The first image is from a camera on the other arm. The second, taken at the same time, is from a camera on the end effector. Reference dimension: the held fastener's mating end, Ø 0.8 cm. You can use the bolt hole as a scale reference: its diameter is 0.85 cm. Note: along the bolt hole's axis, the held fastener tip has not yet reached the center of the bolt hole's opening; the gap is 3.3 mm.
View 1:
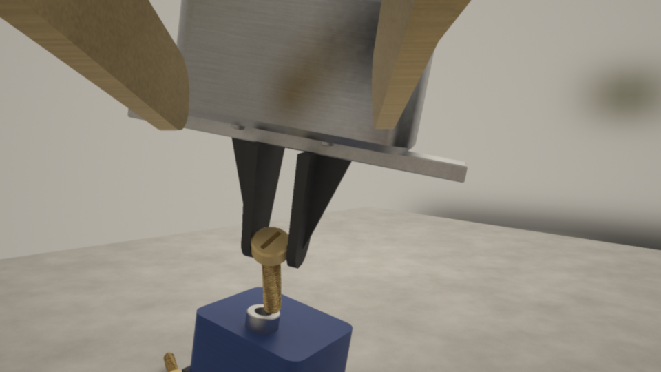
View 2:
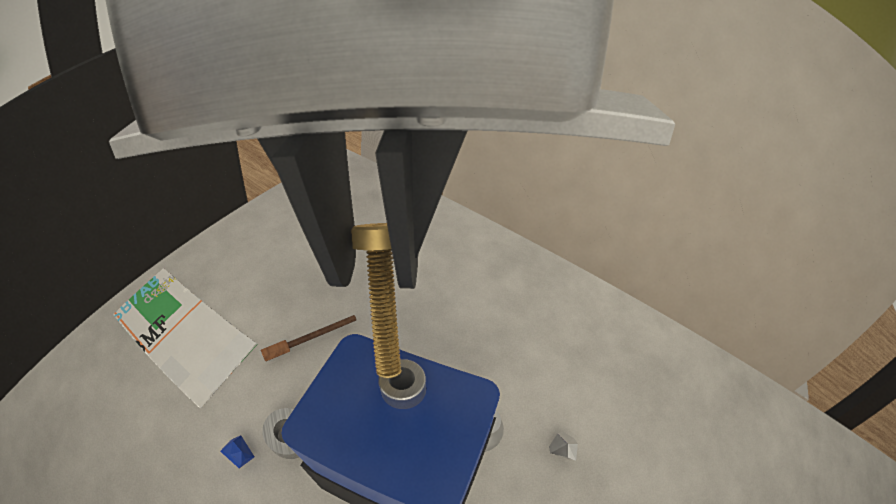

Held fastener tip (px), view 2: [388, 372]
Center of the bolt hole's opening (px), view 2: [401, 378]
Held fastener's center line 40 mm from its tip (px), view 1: [271, 249]

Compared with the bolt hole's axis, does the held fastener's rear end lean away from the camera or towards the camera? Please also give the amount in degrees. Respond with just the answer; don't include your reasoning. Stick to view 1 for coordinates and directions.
Towards, 32.6°

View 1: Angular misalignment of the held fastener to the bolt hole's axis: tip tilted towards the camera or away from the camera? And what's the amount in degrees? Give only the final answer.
Away, 32.6°
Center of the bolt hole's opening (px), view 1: [263, 311]
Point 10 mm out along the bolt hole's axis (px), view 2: [398, 362]
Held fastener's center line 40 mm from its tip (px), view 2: [378, 244]
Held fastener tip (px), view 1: [272, 306]
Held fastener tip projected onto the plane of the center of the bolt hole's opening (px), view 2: [390, 377]
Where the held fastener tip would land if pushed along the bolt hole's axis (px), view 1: [271, 313]
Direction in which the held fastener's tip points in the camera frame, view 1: [-0.06, 0.72, 0.69]
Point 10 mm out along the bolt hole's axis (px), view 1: [266, 290]

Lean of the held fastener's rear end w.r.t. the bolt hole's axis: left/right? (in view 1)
Left

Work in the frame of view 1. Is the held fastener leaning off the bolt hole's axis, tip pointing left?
No

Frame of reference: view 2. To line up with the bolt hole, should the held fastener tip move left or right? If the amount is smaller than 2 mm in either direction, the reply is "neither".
Right
